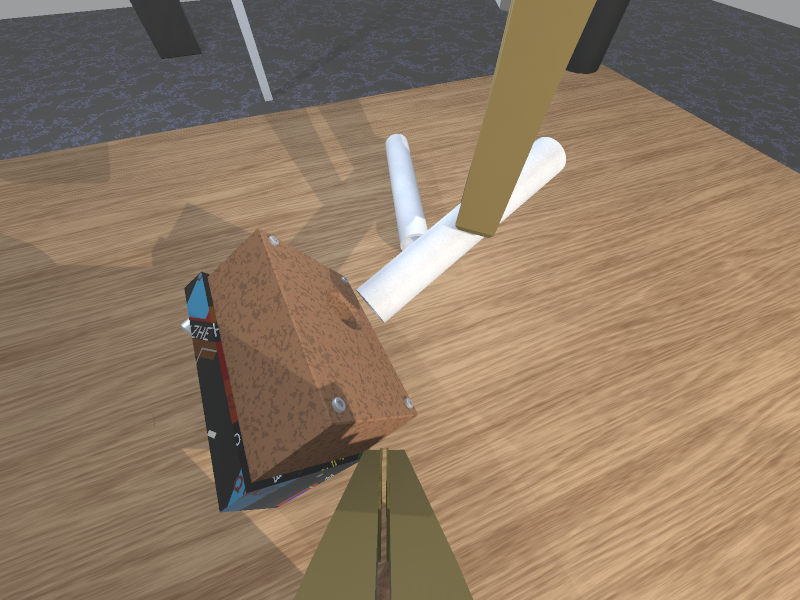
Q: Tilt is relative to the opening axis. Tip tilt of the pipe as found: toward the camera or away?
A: As found, the tip is tilted 19° toward the camera.
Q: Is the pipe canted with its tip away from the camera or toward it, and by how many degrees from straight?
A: Tip toward the camera, 19°
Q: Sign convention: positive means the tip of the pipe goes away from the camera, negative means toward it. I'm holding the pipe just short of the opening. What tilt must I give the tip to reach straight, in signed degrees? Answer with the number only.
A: 19
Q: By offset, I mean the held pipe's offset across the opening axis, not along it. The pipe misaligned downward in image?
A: Yes
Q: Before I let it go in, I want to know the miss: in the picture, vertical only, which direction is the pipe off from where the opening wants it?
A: Down
